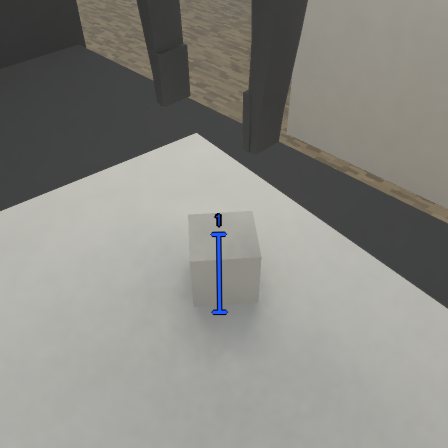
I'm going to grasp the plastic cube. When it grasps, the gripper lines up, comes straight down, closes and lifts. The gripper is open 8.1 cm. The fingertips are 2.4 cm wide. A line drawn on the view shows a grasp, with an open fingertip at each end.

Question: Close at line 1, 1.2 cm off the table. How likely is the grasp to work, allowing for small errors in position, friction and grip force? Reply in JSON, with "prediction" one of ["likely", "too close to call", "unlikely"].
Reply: {"prediction": "likely"}
